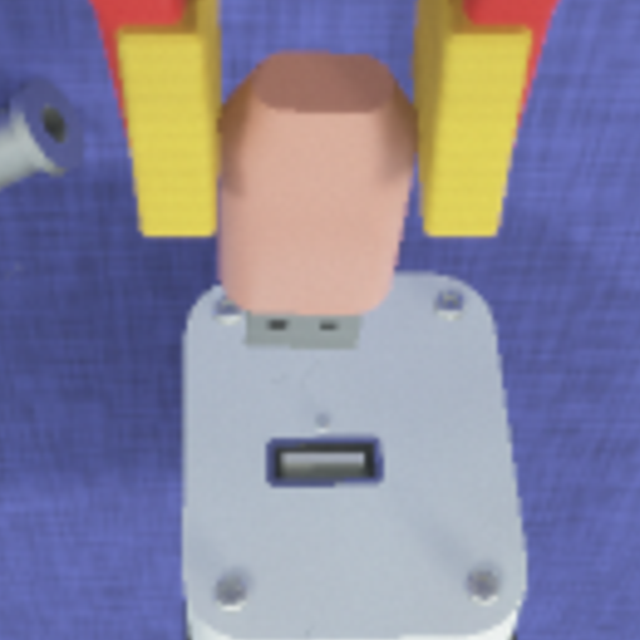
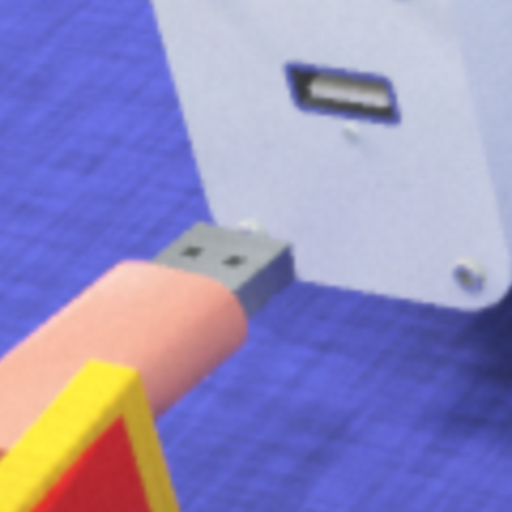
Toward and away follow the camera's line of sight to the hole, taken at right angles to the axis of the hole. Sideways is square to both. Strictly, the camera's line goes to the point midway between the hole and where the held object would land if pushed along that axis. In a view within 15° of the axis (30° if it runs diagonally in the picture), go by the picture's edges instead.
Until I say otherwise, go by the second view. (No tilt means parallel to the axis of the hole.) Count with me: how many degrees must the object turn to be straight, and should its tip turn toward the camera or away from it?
4 degrees, toward the camera.
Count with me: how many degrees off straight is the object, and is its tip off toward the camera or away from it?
4 degrees, away from the camera.
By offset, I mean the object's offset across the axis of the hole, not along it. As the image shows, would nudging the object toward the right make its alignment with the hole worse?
Yes
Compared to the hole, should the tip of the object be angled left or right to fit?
Left.
